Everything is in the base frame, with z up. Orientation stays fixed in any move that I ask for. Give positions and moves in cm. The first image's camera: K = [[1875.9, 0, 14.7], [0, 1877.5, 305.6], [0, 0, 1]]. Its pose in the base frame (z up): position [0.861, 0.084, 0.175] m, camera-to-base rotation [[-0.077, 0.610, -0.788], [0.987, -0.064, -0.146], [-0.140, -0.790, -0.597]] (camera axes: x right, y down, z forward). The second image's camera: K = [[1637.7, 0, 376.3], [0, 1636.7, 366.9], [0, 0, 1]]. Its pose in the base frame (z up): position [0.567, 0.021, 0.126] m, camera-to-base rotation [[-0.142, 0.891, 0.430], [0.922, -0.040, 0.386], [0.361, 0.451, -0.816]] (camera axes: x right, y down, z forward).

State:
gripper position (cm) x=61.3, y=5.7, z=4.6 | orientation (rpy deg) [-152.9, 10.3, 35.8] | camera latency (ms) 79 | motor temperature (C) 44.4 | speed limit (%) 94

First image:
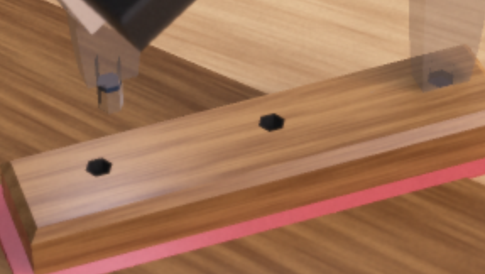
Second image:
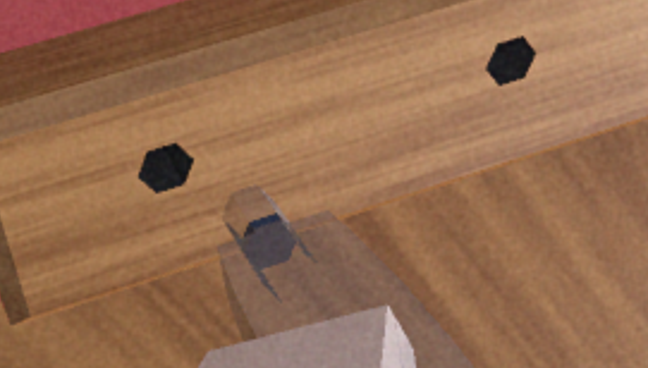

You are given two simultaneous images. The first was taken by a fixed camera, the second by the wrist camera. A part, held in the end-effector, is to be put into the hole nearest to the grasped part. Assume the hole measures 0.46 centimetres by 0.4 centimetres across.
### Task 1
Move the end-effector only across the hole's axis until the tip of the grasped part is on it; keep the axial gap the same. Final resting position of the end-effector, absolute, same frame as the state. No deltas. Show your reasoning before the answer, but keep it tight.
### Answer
Now at x=61.3, y=5.7, z=4.6
Move by x=0.3, y=-0.2, z=0.0
x: 61.3 + 0.3 = 61.6
y: 5.7 - 0.2 = 5.5
z: 4.6 + 0.0 = 4.6
So: x=61.6, y=5.5, z=4.6

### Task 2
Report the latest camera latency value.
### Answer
79 ms
